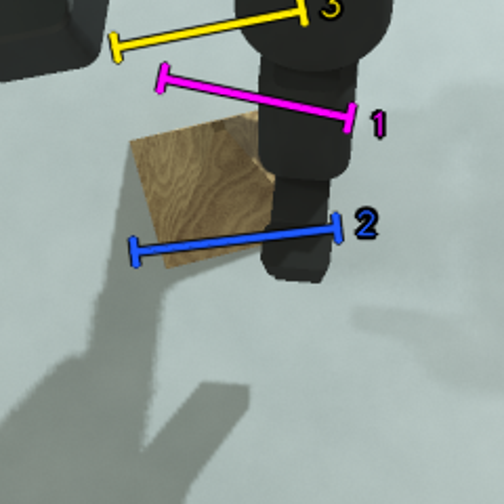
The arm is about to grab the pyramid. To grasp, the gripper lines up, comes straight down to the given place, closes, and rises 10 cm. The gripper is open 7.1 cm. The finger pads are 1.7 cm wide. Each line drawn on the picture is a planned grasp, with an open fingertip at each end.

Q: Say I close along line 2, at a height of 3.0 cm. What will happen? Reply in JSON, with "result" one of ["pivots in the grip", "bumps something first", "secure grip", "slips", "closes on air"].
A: {"result": "closes on air"}
